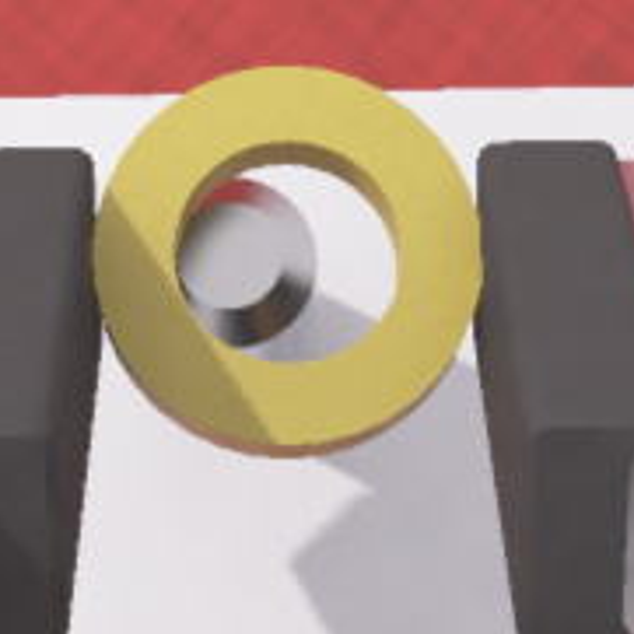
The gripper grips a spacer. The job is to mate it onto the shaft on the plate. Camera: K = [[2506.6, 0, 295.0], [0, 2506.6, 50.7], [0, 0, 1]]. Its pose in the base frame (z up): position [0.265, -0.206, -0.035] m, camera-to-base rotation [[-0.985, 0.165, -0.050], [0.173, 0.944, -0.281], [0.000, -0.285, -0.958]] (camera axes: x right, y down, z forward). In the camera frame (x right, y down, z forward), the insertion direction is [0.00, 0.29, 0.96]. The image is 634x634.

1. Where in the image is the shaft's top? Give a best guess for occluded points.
(229, 255)

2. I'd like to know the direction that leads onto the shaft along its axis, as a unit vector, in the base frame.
[0.00, 0.00, -1.00]

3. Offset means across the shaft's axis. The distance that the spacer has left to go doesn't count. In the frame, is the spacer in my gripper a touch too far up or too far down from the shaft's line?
down

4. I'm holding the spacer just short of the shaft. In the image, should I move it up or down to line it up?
up

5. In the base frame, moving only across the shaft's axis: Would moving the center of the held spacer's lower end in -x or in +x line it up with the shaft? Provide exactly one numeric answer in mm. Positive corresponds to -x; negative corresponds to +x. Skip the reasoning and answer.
-3.0

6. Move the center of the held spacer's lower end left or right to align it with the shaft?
left

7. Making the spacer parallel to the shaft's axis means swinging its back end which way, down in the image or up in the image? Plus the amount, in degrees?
down, 3°

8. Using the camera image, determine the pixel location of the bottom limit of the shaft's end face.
(228, 308)

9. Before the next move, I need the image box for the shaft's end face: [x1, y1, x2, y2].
[175, 202, 283, 308]

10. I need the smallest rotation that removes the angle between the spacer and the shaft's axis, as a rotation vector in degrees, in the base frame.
[-2, 2, 0]

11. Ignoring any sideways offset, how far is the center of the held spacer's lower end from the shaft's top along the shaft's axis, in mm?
Hard to tell when looking along the axis: probably 0 to 15 mm. A look from the side would help.

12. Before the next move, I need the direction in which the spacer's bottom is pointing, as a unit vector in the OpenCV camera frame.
[-0.04, 0.33, 0.94]

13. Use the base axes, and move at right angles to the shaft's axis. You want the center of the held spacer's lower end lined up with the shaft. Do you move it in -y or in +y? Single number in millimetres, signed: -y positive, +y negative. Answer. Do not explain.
+2.0

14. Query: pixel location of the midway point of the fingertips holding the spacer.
(286, 248)

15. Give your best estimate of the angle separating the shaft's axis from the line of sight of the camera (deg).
12°

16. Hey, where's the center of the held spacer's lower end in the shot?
(285, 271)

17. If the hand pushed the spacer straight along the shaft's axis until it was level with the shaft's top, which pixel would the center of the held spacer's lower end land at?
(285, 280)

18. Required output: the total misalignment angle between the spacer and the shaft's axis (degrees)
3°
